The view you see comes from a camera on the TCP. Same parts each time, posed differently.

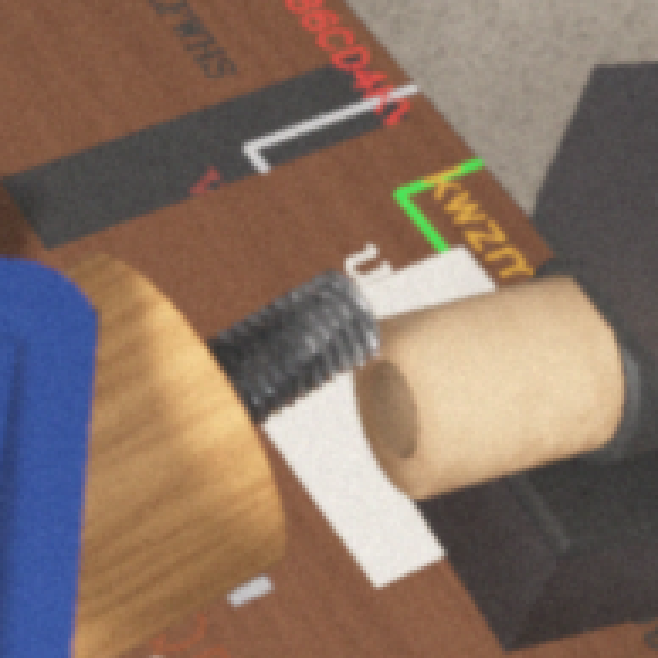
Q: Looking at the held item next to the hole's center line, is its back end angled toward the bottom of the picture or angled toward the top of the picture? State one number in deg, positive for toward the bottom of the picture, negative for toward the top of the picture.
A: 16
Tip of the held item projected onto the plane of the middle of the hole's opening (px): (421,295)

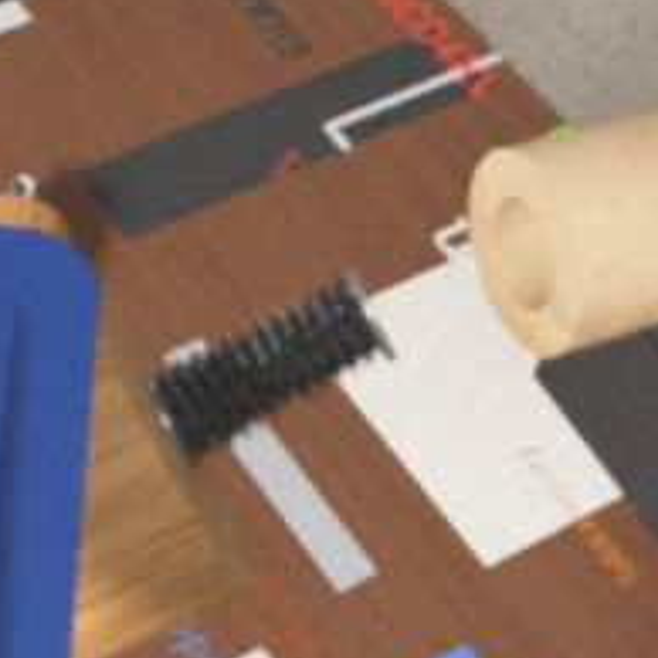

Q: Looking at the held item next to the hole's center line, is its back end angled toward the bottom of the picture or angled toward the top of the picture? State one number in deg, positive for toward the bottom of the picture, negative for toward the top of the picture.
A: 12
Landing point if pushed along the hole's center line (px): (532,266)

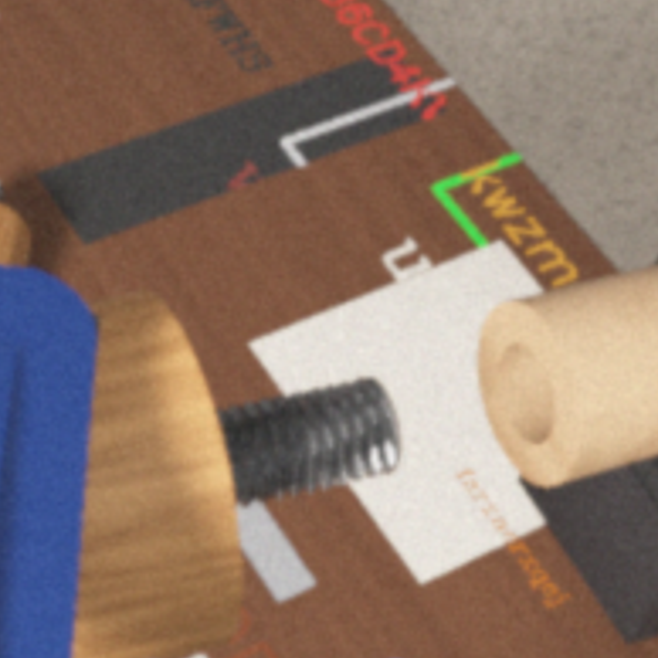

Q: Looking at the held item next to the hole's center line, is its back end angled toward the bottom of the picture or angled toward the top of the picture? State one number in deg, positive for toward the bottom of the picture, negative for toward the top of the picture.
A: -2
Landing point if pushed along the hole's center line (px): (552,378)

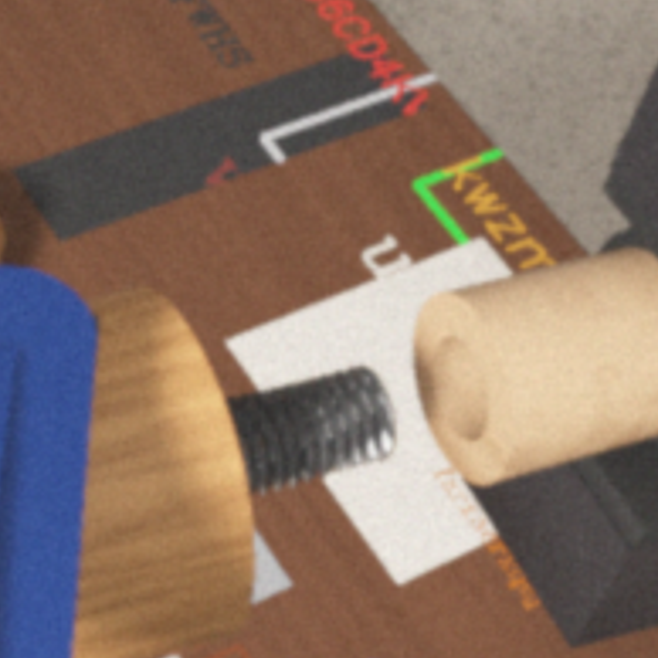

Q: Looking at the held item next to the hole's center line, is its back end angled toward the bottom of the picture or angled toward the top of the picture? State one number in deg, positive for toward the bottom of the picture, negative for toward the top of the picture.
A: 0
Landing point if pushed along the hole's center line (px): (460,389)

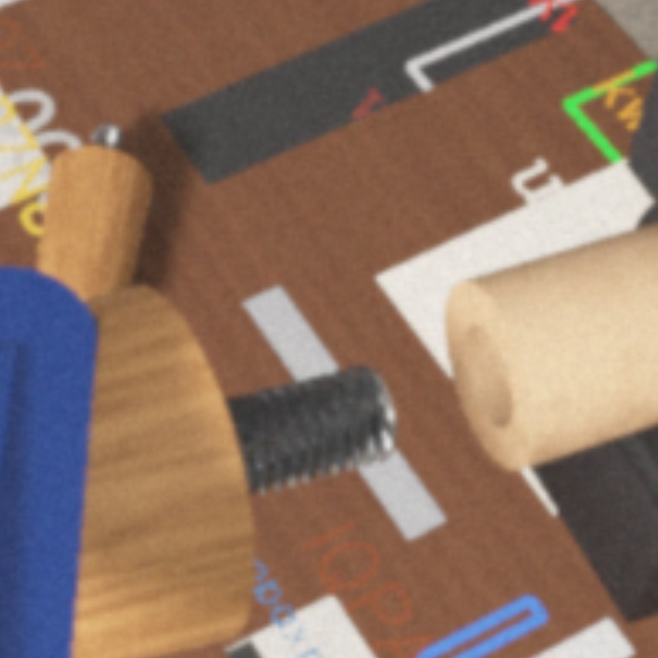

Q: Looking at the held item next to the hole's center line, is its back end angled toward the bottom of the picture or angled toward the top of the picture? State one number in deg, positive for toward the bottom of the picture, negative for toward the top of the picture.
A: -3
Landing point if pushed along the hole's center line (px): (487,375)

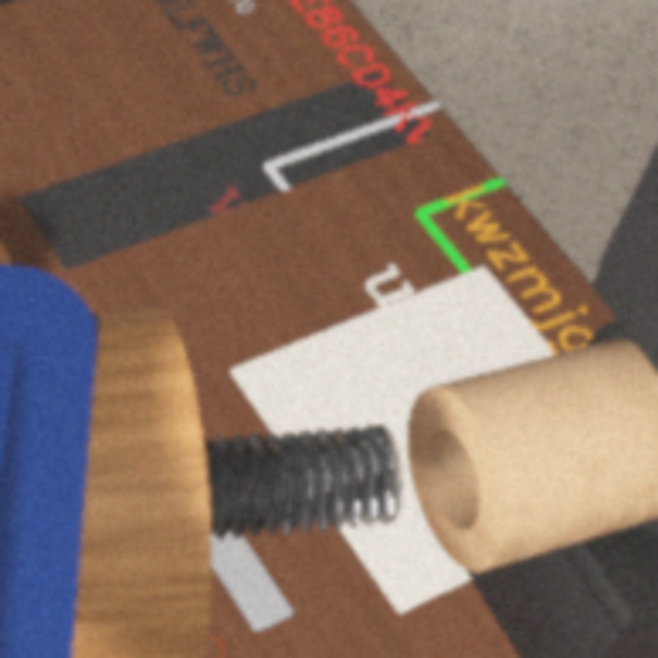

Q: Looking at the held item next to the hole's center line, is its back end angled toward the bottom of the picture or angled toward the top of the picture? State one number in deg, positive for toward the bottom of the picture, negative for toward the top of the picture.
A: -10
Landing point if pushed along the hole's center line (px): (491,445)

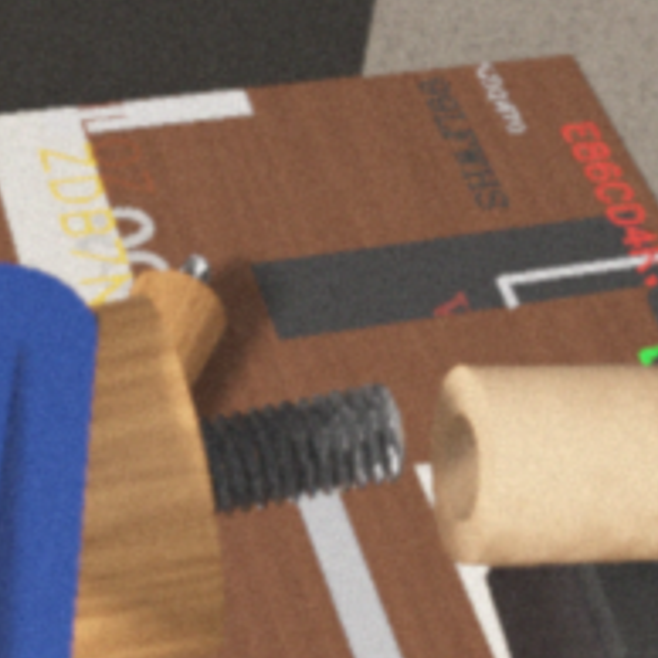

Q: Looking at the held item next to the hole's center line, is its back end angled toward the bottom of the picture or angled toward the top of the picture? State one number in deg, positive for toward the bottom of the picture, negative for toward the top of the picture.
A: 10
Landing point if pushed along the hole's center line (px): (476,429)

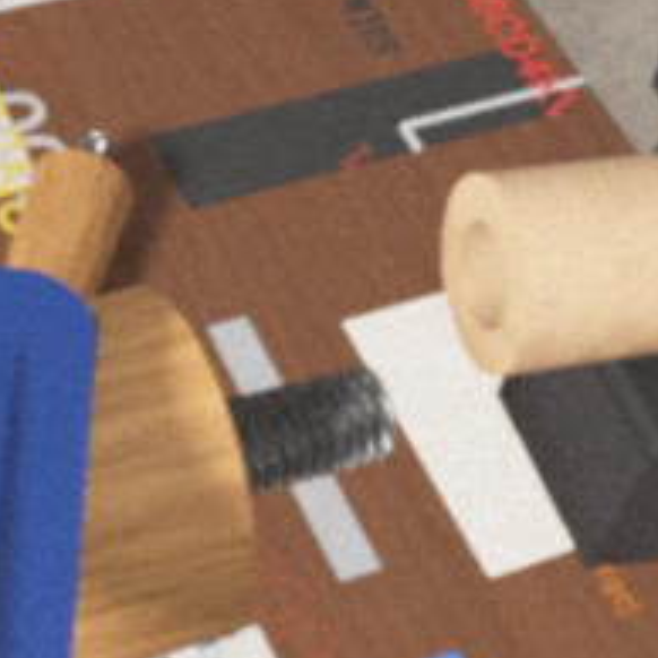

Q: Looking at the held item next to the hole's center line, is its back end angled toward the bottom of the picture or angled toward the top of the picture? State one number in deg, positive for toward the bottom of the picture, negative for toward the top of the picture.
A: 5
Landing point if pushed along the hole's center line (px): (482,395)
